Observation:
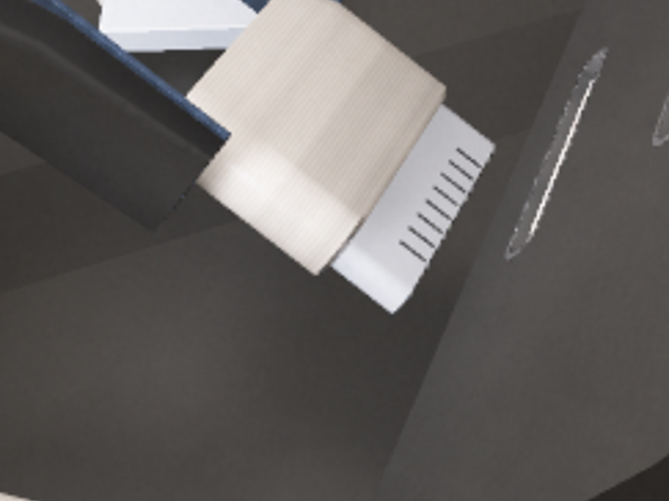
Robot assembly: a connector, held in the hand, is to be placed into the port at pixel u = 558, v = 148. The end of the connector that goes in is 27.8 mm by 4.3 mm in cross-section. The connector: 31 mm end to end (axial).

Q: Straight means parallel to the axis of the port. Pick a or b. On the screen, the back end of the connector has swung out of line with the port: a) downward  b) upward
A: b
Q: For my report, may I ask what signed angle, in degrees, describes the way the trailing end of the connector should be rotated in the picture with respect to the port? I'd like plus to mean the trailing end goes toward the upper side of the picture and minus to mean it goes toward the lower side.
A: -4°
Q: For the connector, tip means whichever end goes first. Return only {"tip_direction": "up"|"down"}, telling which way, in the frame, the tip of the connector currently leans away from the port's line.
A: {"tip_direction": "down"}
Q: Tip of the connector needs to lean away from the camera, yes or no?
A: Yes
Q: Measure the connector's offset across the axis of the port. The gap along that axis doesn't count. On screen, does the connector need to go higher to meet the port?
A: Yes
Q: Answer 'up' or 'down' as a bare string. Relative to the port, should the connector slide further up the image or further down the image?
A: up
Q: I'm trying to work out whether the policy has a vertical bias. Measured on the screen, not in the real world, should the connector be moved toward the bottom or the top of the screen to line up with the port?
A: Top
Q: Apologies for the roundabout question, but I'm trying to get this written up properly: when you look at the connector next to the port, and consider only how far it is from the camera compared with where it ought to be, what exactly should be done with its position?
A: Move it closer to the camera
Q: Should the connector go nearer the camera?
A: Yes
